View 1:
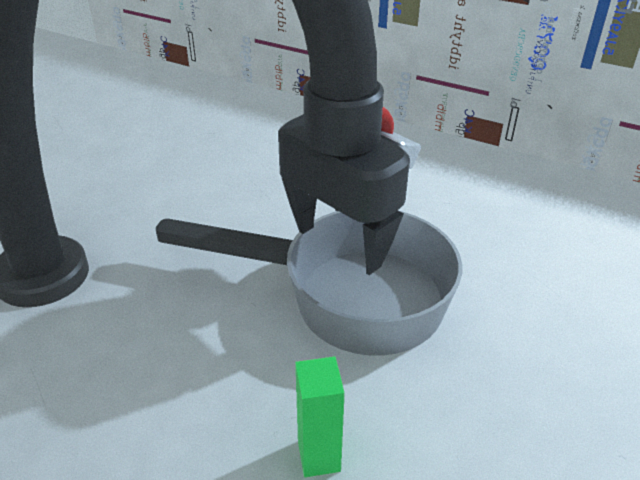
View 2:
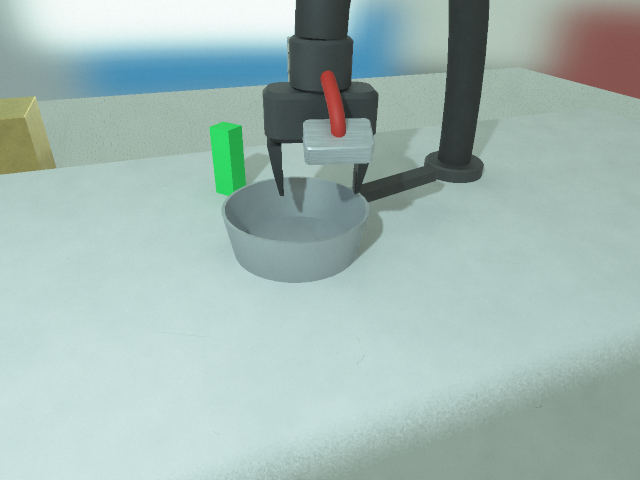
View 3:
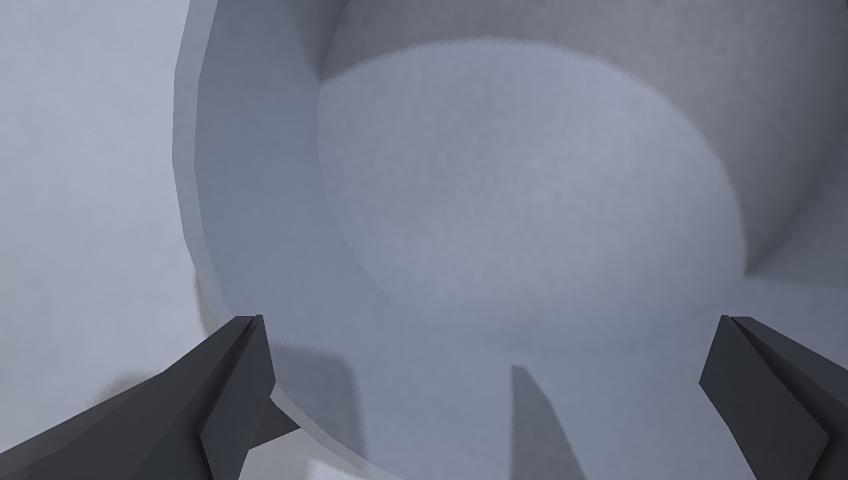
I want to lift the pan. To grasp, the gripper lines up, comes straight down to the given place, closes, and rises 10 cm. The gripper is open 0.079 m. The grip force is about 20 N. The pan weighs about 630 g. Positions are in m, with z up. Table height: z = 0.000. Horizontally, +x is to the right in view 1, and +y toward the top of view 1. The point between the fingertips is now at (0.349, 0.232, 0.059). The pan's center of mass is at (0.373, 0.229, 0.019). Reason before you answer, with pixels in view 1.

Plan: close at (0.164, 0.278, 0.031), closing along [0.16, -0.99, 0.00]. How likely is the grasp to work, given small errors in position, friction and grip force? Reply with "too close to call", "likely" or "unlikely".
Open fingertips: (154, 218) and (150, 267)
Their height above the table: 0.031 m
Way in: clear.
The fingers overlap it by 0.018 m from their tips.
They meet a corner or a slope.
That's too steep for friction to hold.
Answer: unlikely
